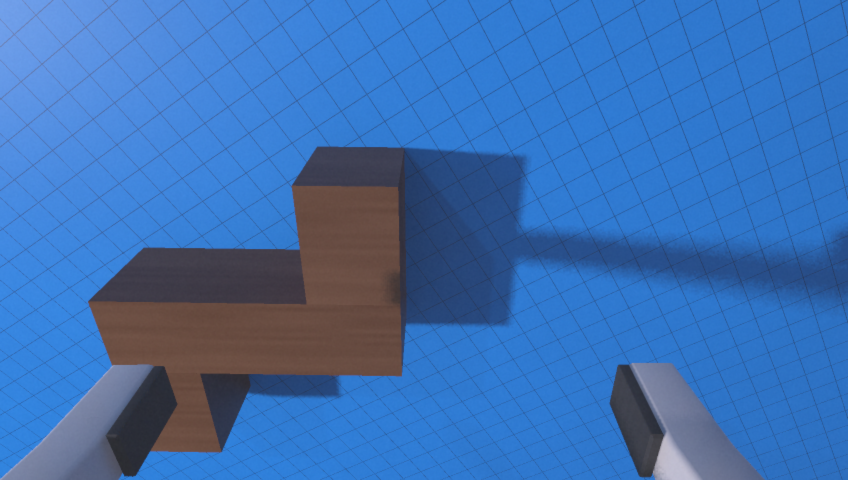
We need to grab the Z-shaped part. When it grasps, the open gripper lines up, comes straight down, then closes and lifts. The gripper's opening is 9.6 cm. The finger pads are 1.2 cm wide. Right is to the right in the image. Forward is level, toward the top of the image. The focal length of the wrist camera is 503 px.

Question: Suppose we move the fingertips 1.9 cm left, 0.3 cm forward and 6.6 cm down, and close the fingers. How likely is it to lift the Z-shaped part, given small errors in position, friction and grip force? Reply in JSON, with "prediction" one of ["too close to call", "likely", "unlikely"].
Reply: {"prediction": "likely"}

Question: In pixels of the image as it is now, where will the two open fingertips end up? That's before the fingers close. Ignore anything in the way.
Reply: [202, 233] and [491, 230]

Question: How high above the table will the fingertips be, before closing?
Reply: 1.5 cm

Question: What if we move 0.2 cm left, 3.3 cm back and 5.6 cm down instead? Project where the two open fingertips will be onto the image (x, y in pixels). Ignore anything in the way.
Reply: [261, 339] and [537, 337]

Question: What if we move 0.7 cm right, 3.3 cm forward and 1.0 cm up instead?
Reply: [138, 283] and [710, 279]
